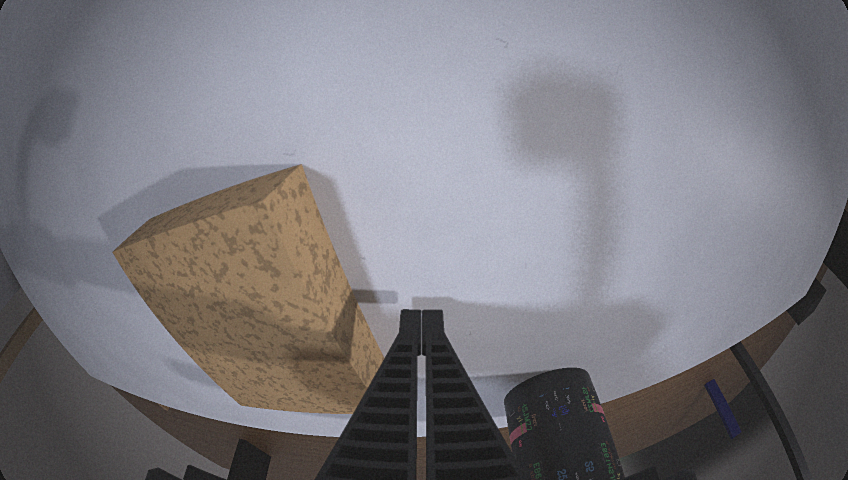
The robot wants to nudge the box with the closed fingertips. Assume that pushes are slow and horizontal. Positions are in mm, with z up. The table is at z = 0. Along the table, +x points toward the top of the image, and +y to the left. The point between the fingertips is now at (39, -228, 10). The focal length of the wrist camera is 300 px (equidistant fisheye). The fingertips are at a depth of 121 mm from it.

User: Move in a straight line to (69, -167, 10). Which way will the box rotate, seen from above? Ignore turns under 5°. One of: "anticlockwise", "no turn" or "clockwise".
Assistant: anticlockwise

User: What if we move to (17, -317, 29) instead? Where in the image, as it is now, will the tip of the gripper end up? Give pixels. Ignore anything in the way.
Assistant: (609, 363)

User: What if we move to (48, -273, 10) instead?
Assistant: (533, 296)
